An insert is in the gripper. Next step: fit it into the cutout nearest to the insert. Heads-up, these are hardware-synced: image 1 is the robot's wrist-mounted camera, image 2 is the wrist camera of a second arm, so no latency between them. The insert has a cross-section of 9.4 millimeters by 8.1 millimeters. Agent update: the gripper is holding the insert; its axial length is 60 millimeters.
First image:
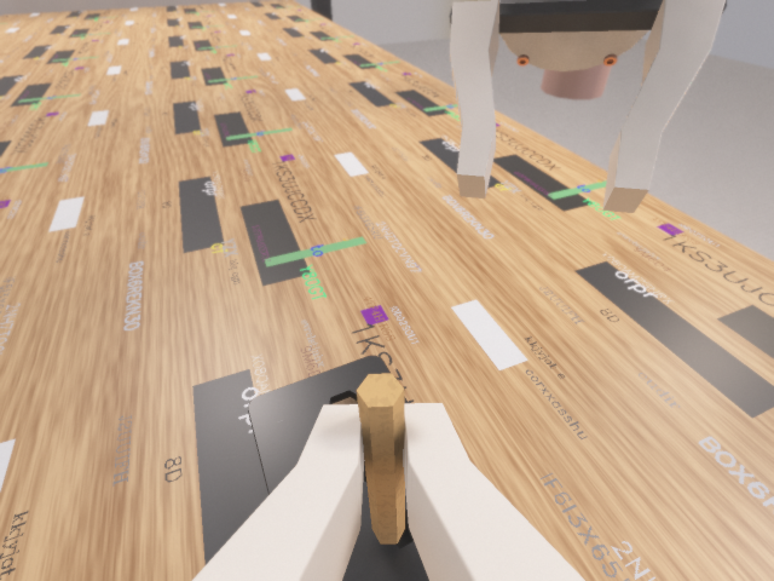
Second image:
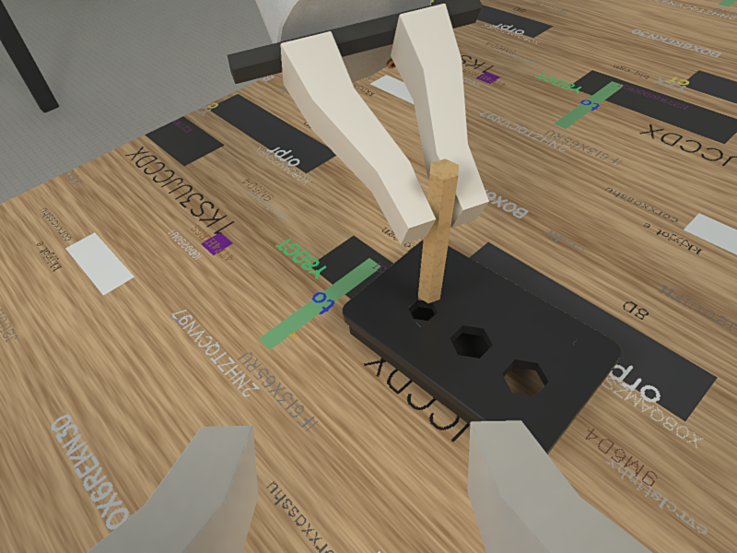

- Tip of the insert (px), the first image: (388, 528)
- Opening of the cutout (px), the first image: (400, 526)
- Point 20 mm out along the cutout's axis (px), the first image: (402, 498)
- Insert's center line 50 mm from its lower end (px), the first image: (382, 419)
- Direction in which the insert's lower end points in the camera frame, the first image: [0.03, 0.80, 0.60]
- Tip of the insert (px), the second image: (429, 293)
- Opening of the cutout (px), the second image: (423, 309)
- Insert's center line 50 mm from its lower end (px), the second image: (441, 194)
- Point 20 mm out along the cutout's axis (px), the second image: (423, 273)
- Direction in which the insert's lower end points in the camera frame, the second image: [0.02, 0.62, 0.78]
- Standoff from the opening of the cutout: 5 mm
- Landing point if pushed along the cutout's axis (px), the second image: (429, 302)
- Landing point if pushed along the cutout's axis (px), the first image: (388, 535)

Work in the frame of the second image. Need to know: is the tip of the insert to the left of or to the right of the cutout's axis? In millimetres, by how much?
Right, 2 mm

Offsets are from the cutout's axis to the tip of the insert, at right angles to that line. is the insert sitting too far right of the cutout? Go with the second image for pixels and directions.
yes

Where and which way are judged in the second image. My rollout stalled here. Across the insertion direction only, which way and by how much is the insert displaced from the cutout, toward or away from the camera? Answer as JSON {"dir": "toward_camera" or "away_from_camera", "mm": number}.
{"dir": "away_from_camera", "mm": 4}

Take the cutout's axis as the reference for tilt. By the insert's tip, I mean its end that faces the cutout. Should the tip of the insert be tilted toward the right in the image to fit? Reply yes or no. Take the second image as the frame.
yes

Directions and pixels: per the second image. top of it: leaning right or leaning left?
right

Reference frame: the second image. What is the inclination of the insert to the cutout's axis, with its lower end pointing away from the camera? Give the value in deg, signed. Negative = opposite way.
3

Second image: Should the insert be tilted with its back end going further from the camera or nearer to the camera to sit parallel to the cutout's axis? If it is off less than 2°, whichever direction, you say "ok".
Further

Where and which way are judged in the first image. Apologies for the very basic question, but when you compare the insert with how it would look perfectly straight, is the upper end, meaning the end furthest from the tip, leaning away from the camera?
Yes

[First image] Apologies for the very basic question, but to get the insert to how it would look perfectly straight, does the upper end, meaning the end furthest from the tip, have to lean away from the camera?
No
